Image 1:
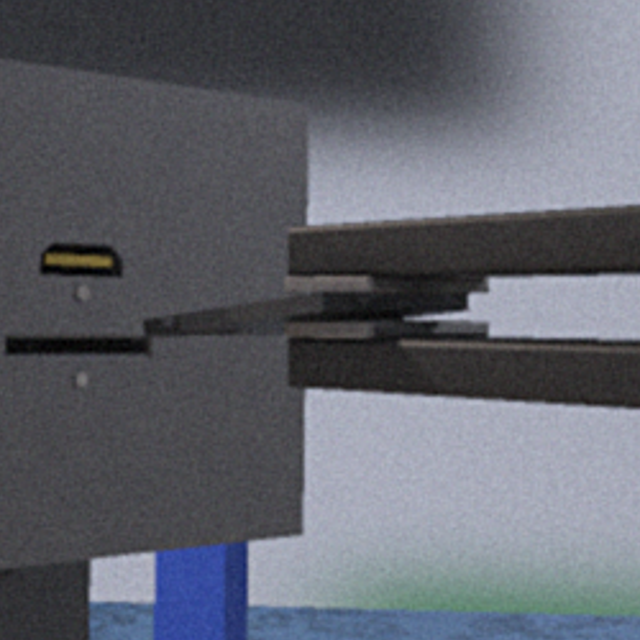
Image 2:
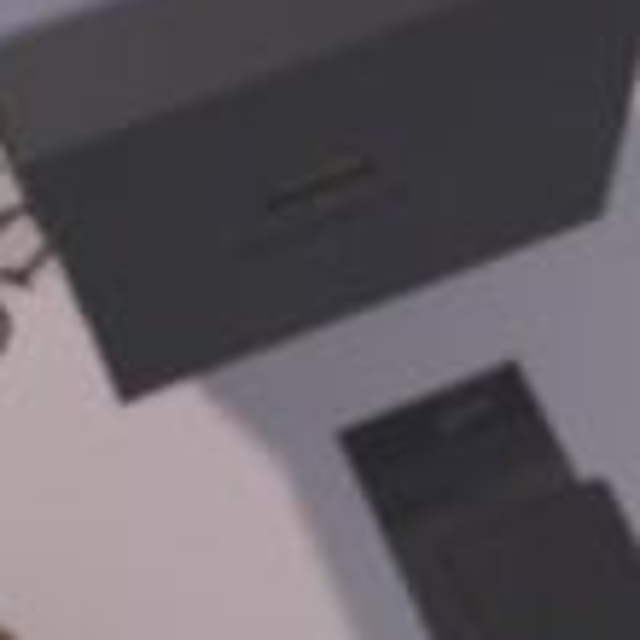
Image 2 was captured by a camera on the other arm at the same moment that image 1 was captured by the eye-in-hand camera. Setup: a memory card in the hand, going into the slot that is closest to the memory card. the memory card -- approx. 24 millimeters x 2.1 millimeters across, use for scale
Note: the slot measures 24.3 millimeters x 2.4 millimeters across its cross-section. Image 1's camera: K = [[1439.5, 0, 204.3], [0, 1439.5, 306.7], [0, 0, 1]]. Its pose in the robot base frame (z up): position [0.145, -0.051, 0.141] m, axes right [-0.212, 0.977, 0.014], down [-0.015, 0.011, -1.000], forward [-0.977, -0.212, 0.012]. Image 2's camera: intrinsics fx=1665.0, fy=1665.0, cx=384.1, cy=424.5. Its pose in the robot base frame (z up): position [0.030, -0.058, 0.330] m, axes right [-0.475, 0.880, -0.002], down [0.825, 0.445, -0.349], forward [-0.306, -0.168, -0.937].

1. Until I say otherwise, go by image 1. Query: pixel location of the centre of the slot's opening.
(80,346)
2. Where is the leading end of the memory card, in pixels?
(217,327)
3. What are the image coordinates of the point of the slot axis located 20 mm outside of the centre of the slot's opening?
(167,350)
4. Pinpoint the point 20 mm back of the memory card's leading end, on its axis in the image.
(324,312)
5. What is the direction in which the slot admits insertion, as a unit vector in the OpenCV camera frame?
[-0.64, 0.00, 0.77]
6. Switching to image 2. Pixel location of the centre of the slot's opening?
(322,229)
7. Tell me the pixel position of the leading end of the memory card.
(425,397)
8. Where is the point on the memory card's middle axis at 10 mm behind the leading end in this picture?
(459,465)
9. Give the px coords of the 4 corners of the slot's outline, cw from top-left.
(233,258), (409,191), (409,200), (235,267)
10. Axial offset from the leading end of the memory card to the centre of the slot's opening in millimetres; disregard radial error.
27.6 mm
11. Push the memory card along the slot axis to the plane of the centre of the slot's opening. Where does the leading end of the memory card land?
(338,211)
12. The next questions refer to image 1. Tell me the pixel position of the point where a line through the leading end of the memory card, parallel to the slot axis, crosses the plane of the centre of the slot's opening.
(94,325)
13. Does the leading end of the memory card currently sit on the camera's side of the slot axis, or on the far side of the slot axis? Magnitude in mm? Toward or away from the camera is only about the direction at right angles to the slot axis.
2.2 mm to the far side
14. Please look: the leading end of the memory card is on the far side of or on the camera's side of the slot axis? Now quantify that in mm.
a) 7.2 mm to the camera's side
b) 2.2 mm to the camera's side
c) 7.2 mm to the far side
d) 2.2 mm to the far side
d
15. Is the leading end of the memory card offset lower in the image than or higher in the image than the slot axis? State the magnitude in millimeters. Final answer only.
3.1 mm higher
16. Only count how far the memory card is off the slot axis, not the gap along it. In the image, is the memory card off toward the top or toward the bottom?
Top
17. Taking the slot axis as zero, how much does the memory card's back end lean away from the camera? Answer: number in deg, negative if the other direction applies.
0
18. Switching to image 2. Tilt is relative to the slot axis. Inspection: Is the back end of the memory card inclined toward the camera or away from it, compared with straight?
The back end is inclined 6° toward the camera.
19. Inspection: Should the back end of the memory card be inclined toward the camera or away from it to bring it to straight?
The back end should be inclined 6° away from the camera.
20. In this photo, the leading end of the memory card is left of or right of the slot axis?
Right
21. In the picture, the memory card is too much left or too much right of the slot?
Too much right
